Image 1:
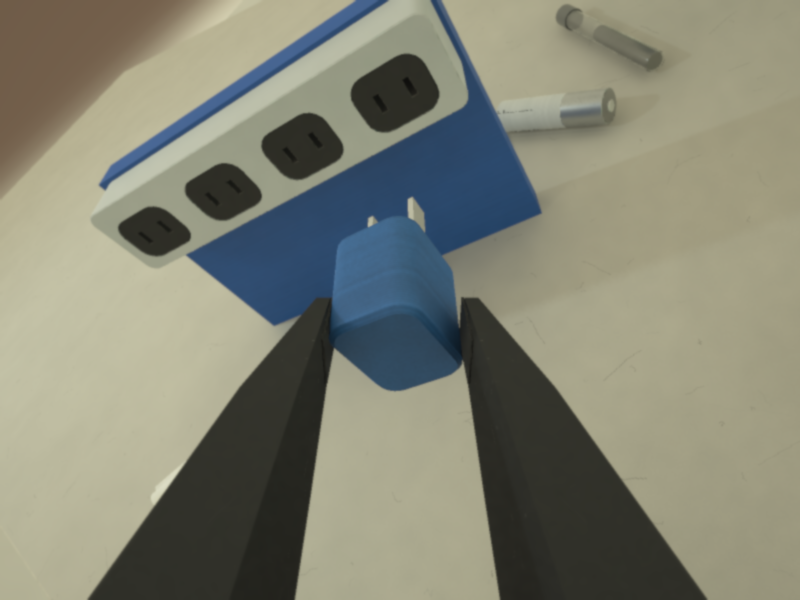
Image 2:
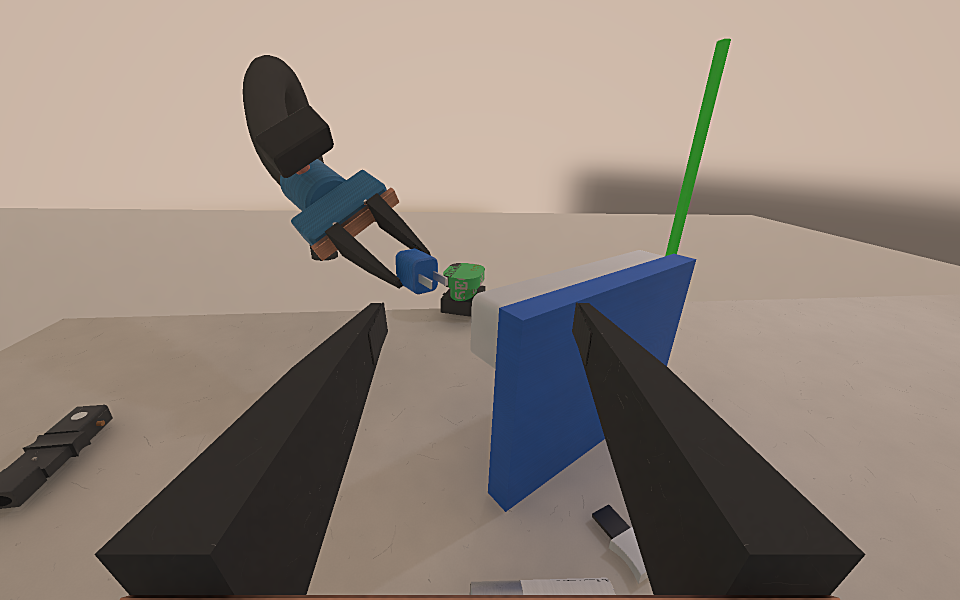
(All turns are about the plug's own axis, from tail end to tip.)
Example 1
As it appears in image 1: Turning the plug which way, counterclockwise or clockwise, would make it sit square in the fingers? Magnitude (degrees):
Clockwise, 31 degrees
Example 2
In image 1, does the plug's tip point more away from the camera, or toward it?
Away
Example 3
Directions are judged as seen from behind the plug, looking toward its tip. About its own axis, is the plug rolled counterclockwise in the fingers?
Yes
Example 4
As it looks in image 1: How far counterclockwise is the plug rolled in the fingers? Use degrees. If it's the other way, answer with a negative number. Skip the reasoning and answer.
31
